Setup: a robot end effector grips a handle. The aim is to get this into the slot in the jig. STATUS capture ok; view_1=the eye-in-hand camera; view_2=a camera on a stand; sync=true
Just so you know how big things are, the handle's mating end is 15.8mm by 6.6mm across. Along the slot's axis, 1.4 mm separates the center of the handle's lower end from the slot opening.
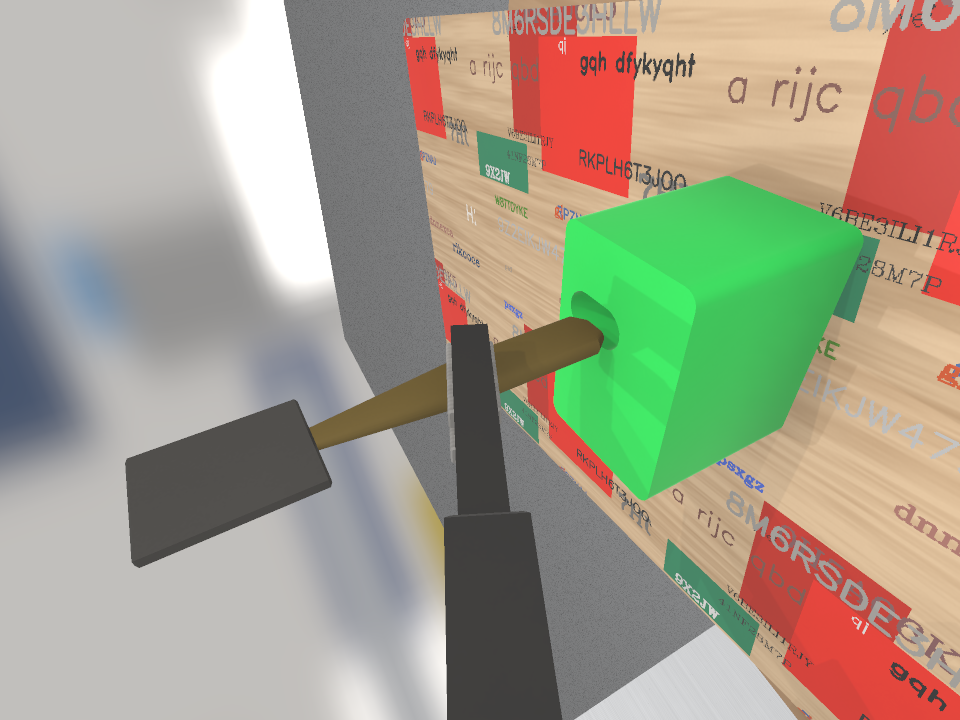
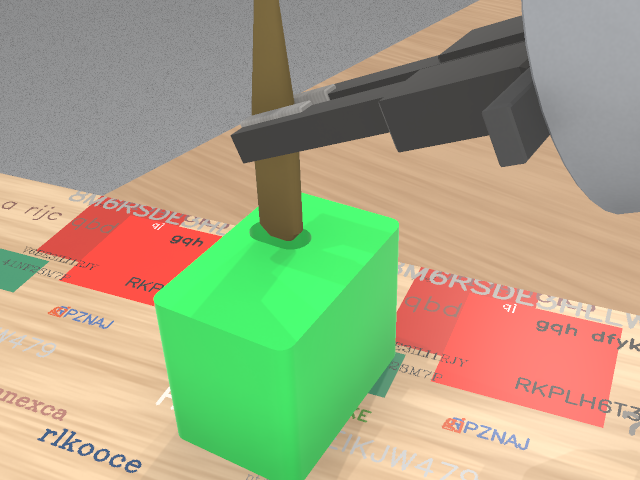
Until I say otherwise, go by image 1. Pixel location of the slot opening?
(593, 320)

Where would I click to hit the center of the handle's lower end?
(593, 330)

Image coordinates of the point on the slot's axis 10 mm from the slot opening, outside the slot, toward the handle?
(565, 330)

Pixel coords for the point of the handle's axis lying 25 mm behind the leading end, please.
(520, 358)

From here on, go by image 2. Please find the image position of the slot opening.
(280, 234)

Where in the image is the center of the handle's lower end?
(281, 235)

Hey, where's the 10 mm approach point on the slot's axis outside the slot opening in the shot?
(278, 209)

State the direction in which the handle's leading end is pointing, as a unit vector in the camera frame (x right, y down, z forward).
[0.03, 0.82, 0.58]

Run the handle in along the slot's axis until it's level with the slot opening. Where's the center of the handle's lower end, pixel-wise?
(282, 239)

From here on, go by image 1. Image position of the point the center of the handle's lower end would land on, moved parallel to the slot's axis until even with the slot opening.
(597, 329)

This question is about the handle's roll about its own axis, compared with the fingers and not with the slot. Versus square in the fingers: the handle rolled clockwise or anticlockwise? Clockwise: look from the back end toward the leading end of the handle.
Anticlockwise

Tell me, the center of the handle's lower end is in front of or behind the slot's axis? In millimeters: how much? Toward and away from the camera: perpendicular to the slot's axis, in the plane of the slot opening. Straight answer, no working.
In front, 0.2 mm

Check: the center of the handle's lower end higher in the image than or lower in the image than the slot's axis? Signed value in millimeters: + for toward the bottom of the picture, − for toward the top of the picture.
2.9

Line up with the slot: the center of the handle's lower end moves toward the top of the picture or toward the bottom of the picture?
Up
